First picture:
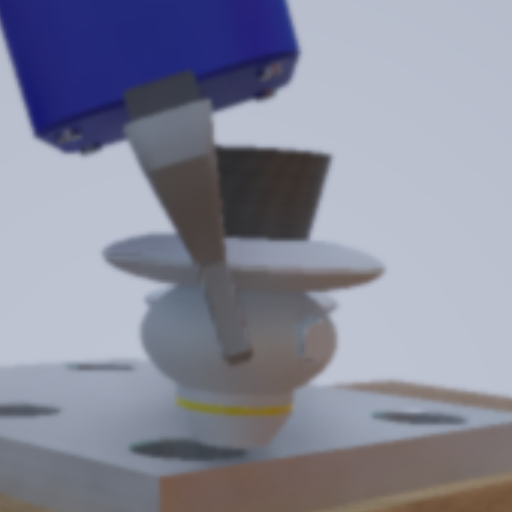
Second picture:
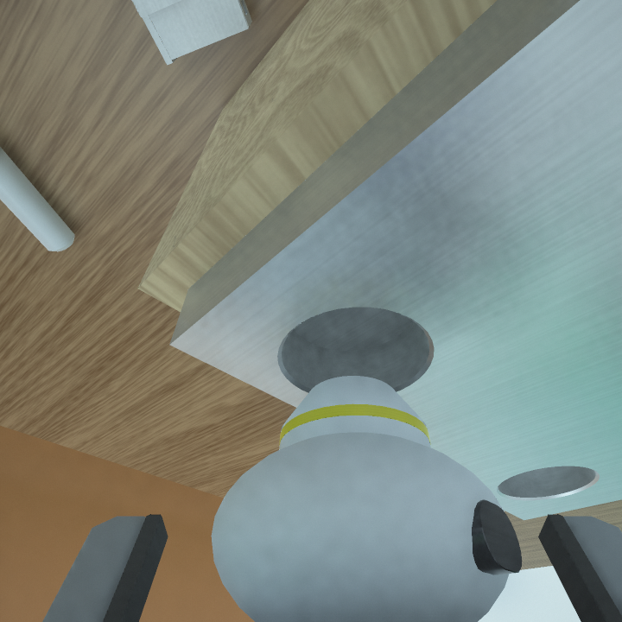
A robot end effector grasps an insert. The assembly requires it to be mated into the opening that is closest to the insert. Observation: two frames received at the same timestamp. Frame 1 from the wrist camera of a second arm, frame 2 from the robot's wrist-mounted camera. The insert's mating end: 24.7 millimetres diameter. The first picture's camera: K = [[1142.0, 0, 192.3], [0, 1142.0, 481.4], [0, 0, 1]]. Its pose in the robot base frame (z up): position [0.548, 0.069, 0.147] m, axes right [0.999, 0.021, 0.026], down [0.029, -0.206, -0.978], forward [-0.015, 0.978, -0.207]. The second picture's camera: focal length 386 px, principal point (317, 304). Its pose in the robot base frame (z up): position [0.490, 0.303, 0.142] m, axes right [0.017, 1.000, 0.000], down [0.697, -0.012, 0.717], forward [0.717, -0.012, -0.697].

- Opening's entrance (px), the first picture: (189, 448)
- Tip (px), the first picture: (232, 440)
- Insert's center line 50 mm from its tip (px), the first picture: (247, 198)
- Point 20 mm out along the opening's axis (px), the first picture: (191, 355)
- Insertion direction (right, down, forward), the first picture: [-0.03, 0.98, 0.21]
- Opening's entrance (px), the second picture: (355, 360)
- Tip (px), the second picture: (351, 399)
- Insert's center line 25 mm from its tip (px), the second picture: (358, 561)
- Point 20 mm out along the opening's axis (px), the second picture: (365, 483)
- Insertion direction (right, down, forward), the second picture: [0.00, -0.72, 0.70]
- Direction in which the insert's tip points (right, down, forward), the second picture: [0.02, -0.74, 0.68]
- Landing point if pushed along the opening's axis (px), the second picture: (351, 389)
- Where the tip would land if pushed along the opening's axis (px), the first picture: (231, 450)
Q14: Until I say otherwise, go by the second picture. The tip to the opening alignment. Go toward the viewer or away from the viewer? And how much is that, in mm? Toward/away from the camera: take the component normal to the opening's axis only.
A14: Toward, 9.1 mm
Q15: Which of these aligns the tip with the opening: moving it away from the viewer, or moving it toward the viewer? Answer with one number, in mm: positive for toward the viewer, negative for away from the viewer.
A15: 9.1
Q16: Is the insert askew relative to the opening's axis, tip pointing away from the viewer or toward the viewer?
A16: Toward
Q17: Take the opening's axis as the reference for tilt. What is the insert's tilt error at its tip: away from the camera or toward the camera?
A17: The tip is off by 2° toward the camera.
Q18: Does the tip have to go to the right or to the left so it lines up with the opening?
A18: Right
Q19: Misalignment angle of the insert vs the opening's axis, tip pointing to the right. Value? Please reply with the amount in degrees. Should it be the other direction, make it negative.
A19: 1
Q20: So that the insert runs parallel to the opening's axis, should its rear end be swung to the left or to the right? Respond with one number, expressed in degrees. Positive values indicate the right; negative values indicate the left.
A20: 1
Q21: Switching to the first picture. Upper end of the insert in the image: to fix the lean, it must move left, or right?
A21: left
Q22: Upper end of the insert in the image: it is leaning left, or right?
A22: right
